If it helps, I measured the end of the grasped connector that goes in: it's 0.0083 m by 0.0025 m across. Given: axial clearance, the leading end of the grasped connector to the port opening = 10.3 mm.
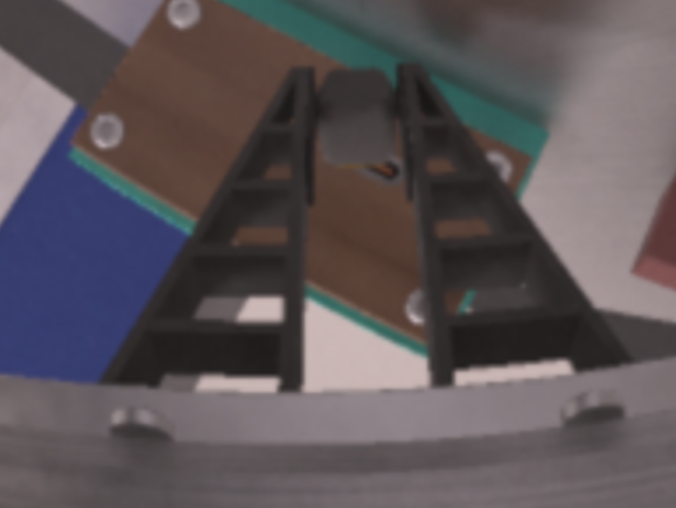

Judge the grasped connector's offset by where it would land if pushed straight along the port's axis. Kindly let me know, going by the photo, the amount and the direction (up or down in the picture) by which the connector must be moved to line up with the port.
Up, 1.6 mm
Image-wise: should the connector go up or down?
Up
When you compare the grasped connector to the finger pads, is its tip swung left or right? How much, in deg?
0°
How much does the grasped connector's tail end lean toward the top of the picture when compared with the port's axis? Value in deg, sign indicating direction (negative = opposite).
8
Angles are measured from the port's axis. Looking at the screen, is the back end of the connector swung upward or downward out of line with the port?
upward
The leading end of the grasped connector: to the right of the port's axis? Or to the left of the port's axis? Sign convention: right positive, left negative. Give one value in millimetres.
-3.0
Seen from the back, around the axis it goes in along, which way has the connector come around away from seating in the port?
Counterclockwise
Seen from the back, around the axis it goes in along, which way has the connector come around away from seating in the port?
Counterclockwise
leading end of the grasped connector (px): [358, 160]
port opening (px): [375, 163]
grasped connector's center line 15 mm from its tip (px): [357, 124]
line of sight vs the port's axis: 12°
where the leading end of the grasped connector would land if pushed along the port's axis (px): [357, 172]
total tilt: 8°
